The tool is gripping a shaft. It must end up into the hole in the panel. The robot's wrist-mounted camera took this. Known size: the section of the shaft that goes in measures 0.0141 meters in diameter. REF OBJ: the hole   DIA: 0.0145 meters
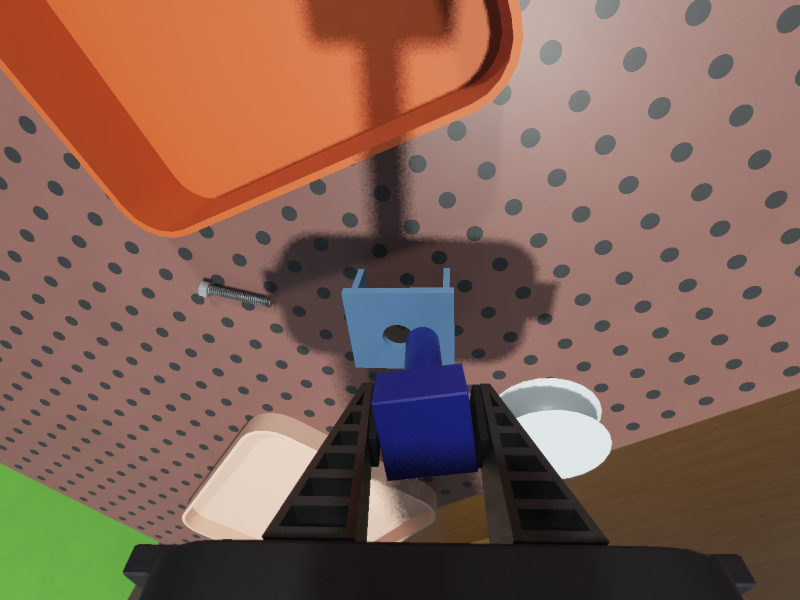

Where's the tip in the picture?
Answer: (422, 342)

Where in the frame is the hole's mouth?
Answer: (398, 337)

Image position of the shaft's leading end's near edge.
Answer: (424, 327)

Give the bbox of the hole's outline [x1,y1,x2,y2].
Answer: [382, 325, 413, 348]

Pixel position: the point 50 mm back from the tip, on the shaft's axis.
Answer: (424, 408)

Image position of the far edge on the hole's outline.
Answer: (396, 348)

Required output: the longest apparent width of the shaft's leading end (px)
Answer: 33 px

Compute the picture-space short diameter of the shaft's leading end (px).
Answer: 30 px

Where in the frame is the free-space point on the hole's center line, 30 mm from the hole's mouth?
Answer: (389, 385)

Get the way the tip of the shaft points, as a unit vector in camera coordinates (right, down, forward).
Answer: [0.04, -0.31, 0.95]

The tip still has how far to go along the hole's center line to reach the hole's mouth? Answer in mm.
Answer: 11.6 mm

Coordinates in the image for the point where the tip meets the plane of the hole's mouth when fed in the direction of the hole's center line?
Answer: (424, 325)

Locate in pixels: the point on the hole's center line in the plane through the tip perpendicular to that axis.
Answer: (395, 354)

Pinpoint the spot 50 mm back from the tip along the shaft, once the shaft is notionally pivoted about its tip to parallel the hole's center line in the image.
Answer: (412, 444)

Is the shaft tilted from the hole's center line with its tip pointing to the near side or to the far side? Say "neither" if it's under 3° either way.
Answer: far side

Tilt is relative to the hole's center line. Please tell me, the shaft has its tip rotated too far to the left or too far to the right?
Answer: Too far to the left.

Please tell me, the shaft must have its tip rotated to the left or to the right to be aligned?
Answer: To the right.

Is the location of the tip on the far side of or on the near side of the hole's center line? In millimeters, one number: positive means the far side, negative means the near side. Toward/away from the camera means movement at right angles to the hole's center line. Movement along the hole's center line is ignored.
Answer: -9.2

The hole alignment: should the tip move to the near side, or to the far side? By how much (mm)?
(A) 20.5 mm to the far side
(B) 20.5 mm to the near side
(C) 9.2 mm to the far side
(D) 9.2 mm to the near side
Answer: C

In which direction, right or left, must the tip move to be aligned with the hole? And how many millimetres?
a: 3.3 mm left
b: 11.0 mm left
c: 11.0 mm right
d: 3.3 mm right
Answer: b

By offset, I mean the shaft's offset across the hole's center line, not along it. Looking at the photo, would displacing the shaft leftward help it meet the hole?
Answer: Yes

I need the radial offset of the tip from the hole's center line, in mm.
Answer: 14.3 mm
